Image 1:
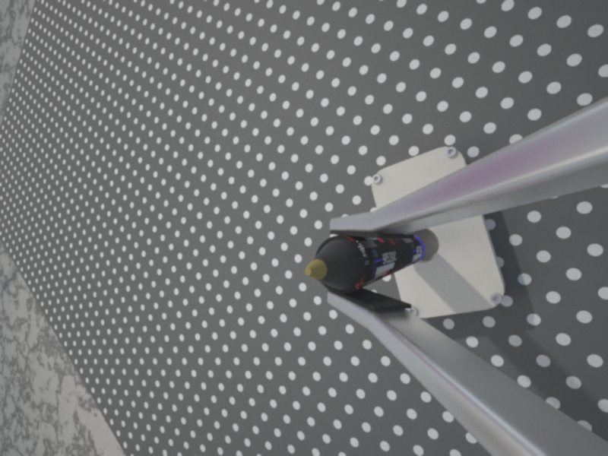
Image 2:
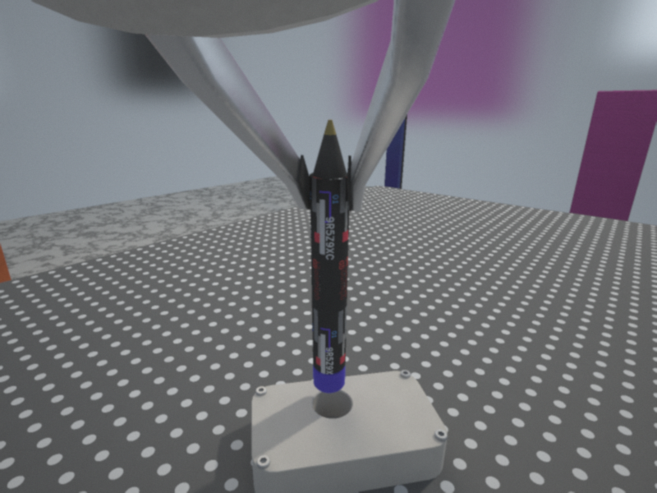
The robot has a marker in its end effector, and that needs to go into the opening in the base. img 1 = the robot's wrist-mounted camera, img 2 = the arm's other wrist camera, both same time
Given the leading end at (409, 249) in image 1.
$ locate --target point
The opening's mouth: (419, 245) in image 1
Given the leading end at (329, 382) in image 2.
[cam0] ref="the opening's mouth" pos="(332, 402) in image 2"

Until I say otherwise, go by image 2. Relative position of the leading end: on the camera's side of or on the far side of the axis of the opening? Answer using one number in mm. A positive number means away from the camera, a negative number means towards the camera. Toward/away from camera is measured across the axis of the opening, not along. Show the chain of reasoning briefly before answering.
Image 2: leading end at (329, 382), opening at (332, 402)
Image 1: leading end at (409, 249), opening at (419, 245)
Let g be the gap along the axis, d the offset away from image 2's camera, and s the offset to the right in image 2
s ≈ -1.9 mm
In image 2 it looks 10.5 mm out along the axis: 0.74 g + 0.67 d = 10.5
In image 1 it looks 6.2 mm out along the axis: 0.21 g + 0.97 d - 0.07 s = 6.2
Solving: g = 10.6 mm, d = 4.0 mm
=> +4.0

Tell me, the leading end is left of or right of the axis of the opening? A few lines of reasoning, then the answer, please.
Leading end at (329, 382), opening at (332, 402)
Gap along the axis ≈ 10.7 mm
Pushed straight in, it lands at (328, 397)
Its miss has a component of 3.4 px left
Scale that way ≈ 1.76 px/mm
Offset = 3.4 / 1.76 = 1.9 mm
=> left

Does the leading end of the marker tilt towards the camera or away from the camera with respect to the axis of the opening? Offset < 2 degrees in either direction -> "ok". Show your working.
If it were straight, the marker would be seen about 51° from end-on
It's seen about 47° from end-on
Its back end leans 51 - 47 = 4° towards the camera, so its leading end points away from the camera
=> away

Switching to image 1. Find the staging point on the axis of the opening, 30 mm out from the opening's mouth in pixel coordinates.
(407, 246)

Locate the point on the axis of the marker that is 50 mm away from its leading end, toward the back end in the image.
(391, 253)

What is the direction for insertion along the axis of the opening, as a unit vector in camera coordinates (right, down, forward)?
[0.51, 0.02, 0.86]

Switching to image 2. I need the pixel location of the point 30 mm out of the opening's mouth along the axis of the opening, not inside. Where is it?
(333, 357)

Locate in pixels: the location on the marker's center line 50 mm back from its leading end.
(329, 306)

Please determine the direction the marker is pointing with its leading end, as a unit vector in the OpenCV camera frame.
[0.00, 0.92, 0.40]

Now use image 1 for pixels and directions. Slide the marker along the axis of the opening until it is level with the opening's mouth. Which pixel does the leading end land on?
(413, 248)

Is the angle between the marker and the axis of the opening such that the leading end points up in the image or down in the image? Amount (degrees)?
0 degrees
